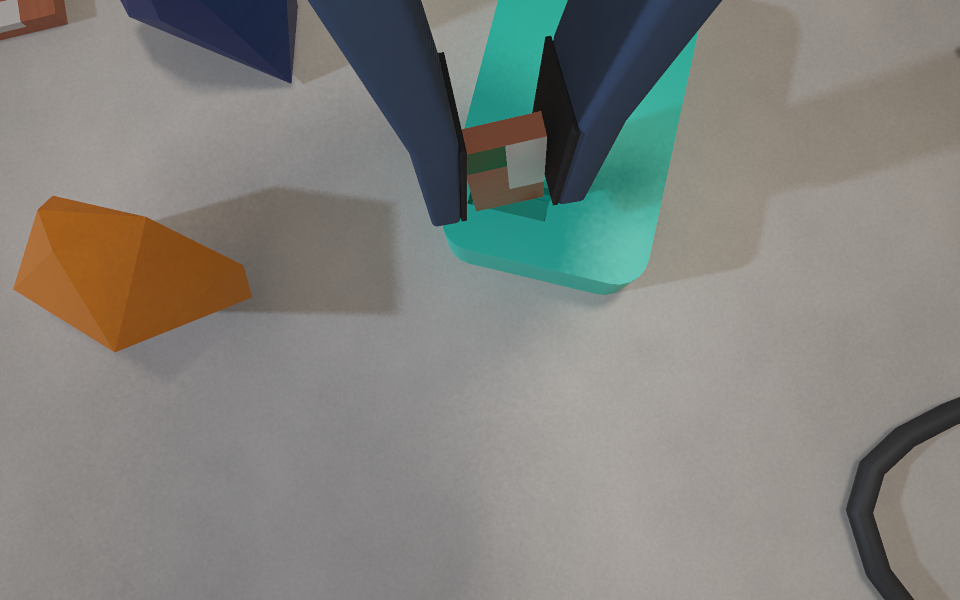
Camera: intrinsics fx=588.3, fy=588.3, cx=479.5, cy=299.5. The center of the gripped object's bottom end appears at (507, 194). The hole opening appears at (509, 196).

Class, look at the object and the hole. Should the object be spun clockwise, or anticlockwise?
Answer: clockwise

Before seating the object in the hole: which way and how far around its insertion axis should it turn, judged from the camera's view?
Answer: clockwise 26°

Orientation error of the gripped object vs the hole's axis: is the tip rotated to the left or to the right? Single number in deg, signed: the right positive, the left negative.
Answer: 3

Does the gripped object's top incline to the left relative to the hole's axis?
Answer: yes

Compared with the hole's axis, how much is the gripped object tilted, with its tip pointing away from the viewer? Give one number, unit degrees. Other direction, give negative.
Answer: -1

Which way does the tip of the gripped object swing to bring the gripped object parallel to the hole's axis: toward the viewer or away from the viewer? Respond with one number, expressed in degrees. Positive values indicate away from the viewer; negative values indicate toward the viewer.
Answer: 1

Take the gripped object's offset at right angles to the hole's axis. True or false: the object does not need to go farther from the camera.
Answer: False

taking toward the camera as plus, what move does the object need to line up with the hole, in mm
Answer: -1.0 mm
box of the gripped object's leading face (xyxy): [472, 176, 543, 211]
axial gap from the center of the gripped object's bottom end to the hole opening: 4.5 mm
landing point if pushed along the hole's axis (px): (506, 200)
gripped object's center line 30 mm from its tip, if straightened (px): (511, 139)
